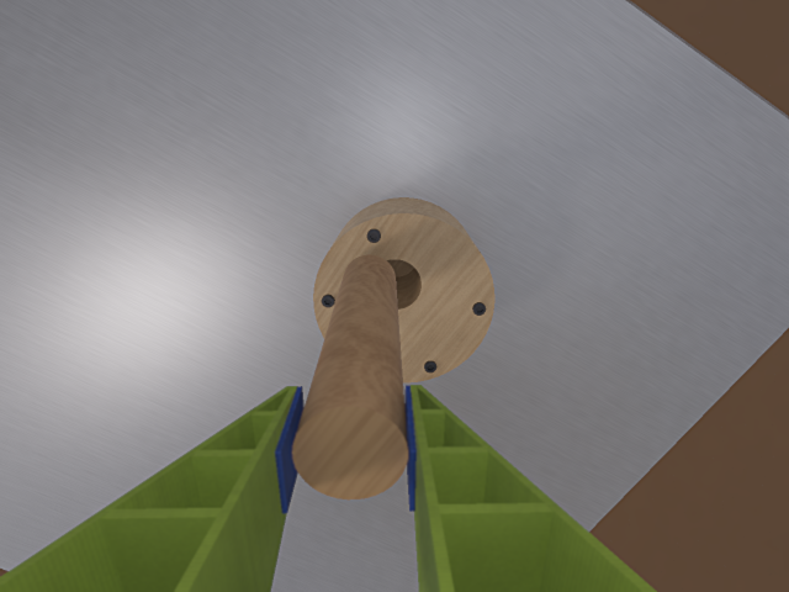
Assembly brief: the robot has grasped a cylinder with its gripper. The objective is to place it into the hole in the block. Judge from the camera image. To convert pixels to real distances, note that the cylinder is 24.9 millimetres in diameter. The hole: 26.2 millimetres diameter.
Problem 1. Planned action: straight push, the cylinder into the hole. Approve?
No. Move the cylinder 0.0124 m right and 0.0029 m to the far side. Then guide it straight in.
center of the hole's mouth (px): (394, 285)
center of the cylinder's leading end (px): (369, 280)
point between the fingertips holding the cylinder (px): (355, 412)
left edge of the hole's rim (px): (368, 281)
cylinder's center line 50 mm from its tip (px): (364, 323)
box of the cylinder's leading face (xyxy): [343, 254, 395, 304]
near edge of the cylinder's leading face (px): (372, 255)
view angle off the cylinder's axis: 19°
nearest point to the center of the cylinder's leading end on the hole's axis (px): (394, 289)
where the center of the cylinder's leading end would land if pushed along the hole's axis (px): (370, 276)
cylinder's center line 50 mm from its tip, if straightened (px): (360, 323)
